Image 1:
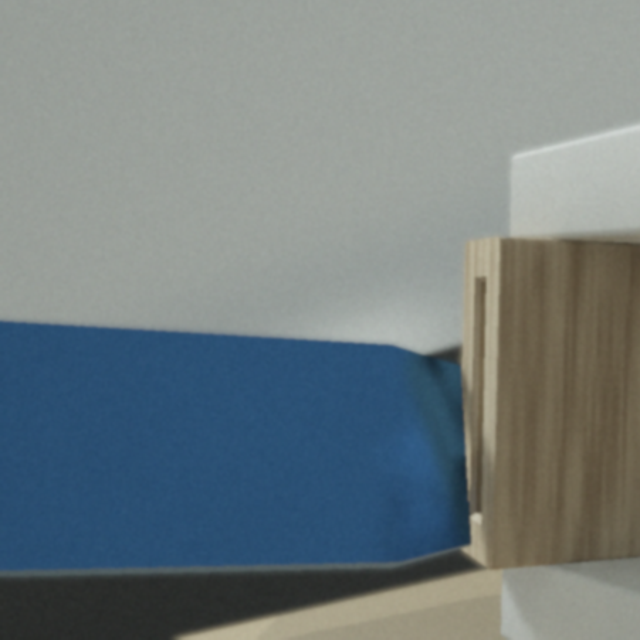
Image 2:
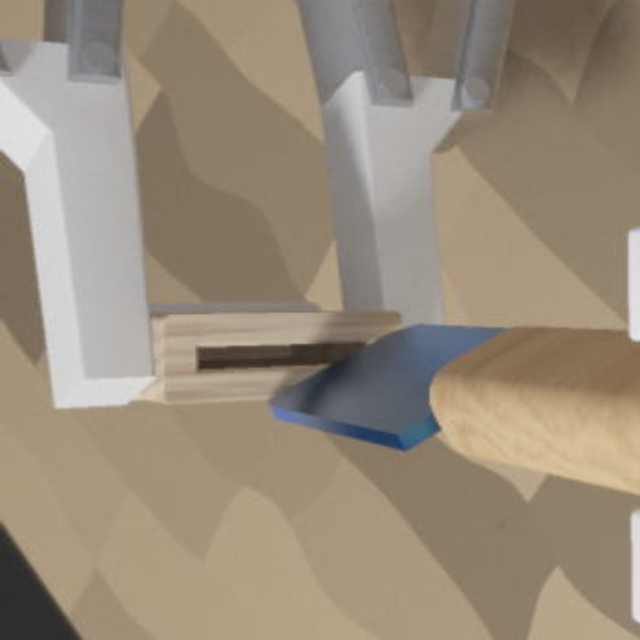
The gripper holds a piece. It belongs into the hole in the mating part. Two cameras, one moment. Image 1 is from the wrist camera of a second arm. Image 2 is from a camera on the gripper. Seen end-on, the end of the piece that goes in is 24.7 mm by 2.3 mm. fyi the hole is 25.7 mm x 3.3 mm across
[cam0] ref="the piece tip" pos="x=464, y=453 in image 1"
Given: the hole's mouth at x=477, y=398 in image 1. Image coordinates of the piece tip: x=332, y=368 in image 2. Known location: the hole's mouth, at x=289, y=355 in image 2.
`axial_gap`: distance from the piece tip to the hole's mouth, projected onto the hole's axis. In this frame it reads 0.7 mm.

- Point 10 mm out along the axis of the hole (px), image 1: x=386, y=400
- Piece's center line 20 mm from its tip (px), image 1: x=277, y=449
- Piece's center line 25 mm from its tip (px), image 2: x=389, y=375
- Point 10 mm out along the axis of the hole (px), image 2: x=313, y=357
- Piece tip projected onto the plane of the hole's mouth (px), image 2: x=330, y=367
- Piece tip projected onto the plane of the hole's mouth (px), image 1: x=471, y=452
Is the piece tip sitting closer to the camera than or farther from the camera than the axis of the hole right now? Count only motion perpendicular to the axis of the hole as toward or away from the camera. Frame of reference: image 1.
Farther
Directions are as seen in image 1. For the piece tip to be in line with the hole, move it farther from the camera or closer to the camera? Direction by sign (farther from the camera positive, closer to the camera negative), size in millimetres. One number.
-3
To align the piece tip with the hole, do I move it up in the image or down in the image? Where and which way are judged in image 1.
Up
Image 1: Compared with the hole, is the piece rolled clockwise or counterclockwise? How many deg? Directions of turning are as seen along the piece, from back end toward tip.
27.2 degrees counterclockwise
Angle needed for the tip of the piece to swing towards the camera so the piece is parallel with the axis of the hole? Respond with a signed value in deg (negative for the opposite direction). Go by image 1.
0.0
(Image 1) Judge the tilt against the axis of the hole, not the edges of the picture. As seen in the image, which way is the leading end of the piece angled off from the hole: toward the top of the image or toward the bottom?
bottom
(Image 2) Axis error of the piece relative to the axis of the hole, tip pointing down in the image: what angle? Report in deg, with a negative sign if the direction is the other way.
-0.7
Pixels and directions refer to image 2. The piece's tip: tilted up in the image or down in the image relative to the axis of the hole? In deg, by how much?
0.7 degrees up
